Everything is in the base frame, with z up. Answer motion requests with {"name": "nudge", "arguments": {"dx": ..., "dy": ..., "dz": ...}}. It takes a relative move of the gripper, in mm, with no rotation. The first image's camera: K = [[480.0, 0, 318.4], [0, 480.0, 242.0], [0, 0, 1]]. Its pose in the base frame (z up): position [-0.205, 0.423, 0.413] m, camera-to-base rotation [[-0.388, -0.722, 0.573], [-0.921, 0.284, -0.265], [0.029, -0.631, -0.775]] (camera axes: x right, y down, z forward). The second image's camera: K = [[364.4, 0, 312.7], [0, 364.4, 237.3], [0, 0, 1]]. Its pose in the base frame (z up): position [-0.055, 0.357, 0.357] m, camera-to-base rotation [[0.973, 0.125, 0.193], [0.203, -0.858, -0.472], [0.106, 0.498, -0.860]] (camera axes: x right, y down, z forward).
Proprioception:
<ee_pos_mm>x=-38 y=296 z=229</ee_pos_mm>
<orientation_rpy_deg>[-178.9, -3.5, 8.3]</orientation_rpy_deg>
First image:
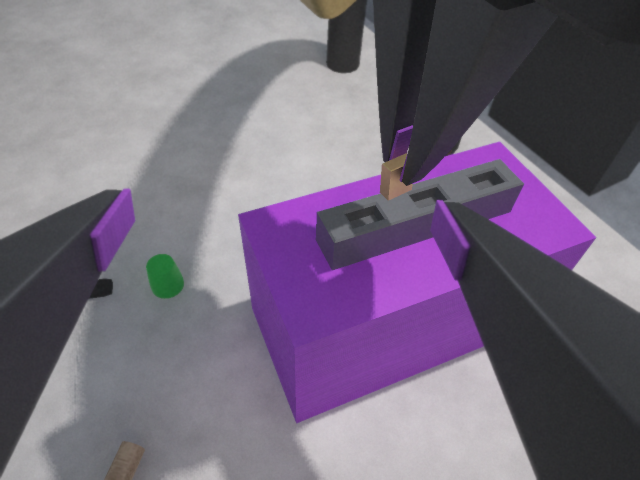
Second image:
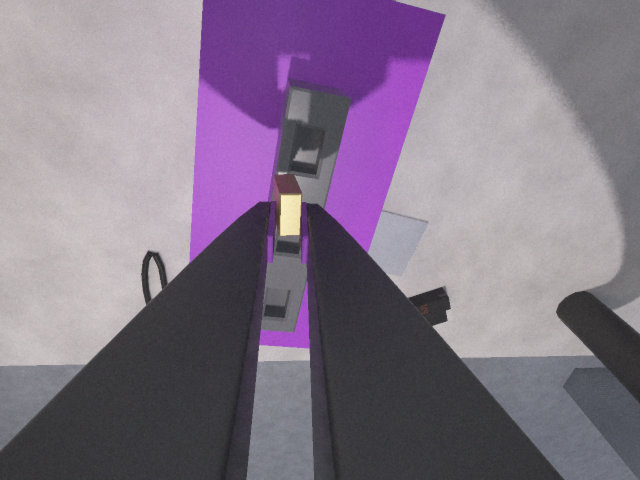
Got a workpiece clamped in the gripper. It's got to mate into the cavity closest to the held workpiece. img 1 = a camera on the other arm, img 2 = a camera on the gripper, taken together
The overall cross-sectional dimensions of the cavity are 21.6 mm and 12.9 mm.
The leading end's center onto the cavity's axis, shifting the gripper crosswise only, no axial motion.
{"name": "nudge", "arguments": {"dx": 11, "dy": 12, "dz": 0}}

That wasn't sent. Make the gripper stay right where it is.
{"name": "nudge", "arguments": {"dx": 0, "dy": 0, "dz": 0}}
